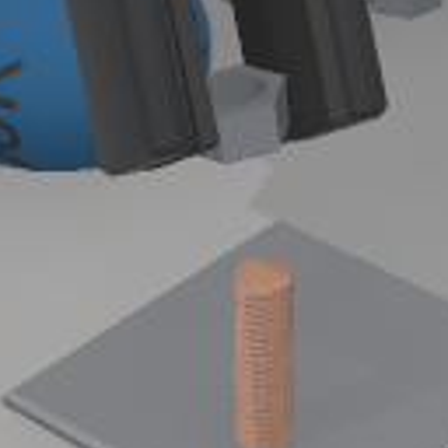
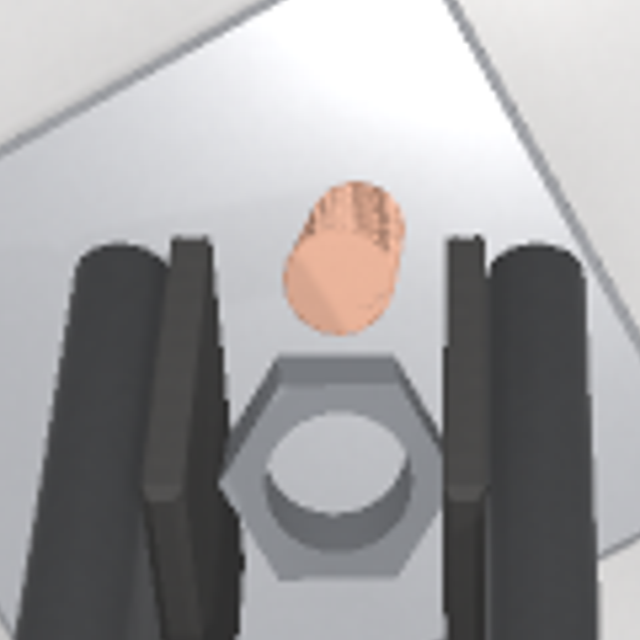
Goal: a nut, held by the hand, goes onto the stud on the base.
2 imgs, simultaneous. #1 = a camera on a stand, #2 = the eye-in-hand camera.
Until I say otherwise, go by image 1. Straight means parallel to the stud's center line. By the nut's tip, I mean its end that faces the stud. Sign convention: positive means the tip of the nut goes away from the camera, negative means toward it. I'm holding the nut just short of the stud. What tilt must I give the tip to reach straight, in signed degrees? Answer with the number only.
4
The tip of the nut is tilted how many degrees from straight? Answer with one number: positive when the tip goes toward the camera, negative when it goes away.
+4°
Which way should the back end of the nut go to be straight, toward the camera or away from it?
Toward the camera, by 4°.
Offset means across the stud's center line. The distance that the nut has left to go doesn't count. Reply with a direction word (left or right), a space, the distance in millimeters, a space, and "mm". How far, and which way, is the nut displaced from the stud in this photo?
left 2 mm
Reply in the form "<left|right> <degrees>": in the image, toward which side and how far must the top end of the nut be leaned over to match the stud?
right 7
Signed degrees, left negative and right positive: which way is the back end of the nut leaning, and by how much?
-7°
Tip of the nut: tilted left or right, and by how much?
Right by 7°
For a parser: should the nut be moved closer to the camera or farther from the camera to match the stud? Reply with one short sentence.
It should be moved closer to the camera.
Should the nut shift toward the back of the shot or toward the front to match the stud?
Toward the front
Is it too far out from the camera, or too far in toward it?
Too far out from the camera, 6 mm.
